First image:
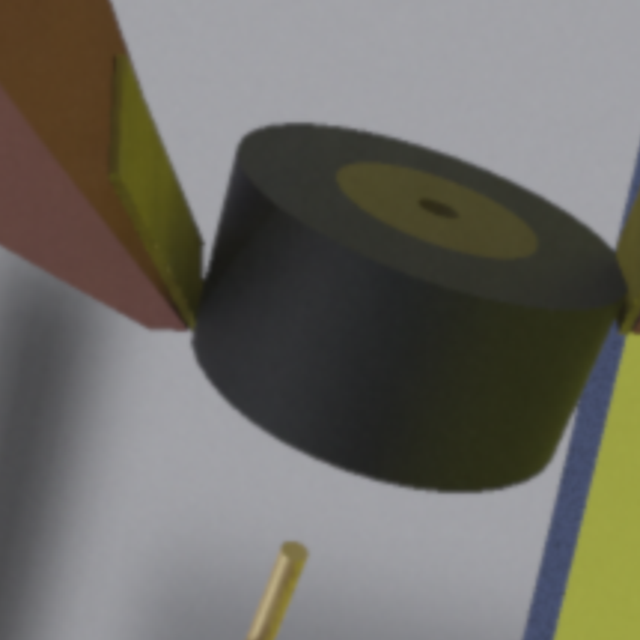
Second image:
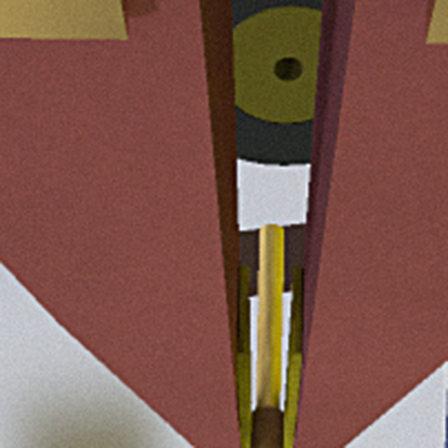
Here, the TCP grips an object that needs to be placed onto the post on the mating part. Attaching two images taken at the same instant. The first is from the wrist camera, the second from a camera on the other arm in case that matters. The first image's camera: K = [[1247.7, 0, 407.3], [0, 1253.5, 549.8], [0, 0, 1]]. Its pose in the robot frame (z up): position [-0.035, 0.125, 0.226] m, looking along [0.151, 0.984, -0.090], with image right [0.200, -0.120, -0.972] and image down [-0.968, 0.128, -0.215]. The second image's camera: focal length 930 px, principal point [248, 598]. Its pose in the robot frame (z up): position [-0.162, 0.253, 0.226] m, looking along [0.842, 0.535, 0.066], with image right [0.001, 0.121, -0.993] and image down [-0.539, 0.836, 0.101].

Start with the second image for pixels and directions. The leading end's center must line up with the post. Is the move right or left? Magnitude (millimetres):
Left, 2 mm
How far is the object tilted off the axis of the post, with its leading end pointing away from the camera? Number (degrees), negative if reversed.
-7
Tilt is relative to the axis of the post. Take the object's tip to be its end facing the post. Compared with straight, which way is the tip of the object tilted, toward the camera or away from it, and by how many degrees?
Toward the camera, 7°
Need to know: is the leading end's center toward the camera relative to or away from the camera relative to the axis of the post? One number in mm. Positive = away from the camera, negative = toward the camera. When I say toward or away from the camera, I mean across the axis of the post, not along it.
0
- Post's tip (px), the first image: [294, 550]
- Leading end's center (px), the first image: [376, 387]
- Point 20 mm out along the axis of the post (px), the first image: [342, 429]
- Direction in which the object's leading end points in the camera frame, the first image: [-0.31, 0.79, 0.52]
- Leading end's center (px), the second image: [288, 69]
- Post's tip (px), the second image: [272, 230]
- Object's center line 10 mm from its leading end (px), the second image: [288, 18]
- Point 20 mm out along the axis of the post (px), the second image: [274, 109]
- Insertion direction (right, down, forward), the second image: [-0.02, 0.99, -0.15]
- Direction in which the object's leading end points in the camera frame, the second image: [-0.01, 0.96, -0.28]
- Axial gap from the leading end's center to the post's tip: 27 mm
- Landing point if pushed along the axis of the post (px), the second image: [285, 230]
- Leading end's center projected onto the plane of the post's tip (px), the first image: [309, 555]
